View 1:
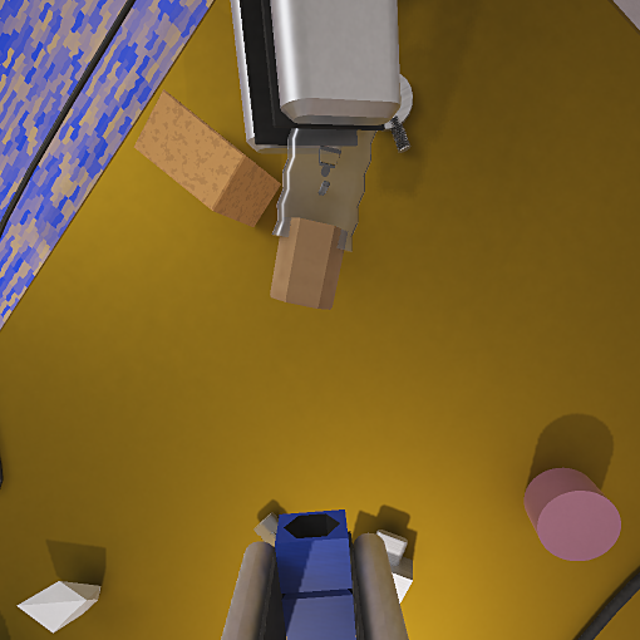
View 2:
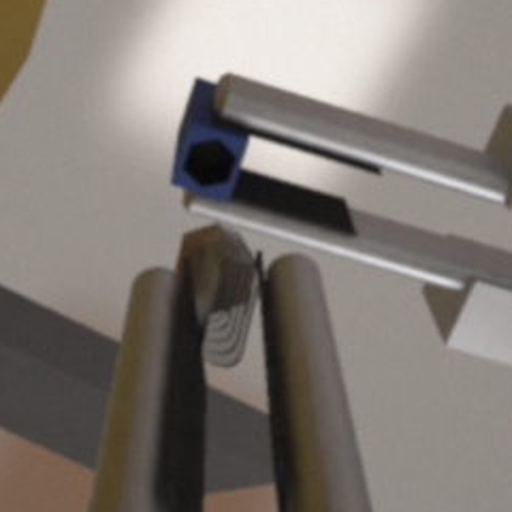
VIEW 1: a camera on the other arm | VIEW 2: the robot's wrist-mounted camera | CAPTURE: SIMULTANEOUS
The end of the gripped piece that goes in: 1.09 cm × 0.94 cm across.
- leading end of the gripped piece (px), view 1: (300, 303)
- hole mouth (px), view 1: (311, 525)
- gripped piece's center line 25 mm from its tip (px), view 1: (331, 141)
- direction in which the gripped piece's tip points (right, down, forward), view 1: [-0.20, 0.93, 0.31]
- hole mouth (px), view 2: (209, 163)
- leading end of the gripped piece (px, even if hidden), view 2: (209, 256)
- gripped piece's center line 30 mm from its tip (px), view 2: (231, 313)
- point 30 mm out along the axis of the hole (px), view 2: (207, 231)
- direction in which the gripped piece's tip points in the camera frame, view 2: [-0.11, -0.05, 0.99]
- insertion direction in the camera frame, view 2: [-0.01, -0.31, 0.95]
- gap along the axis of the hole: 42.0 mm
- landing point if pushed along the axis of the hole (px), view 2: (212, 154)
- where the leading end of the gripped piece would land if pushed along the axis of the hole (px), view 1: (321, 524)
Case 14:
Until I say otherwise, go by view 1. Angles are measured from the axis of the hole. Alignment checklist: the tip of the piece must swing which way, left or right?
right
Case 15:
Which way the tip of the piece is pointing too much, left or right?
It points too much to the left.
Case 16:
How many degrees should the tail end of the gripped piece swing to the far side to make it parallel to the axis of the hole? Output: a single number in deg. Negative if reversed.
1
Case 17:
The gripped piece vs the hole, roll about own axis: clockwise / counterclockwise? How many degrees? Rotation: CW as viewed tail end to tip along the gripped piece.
counterclockwise, 4°
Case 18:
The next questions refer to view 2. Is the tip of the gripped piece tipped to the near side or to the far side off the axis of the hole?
far side
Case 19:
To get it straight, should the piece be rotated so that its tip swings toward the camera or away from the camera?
Toward the camera
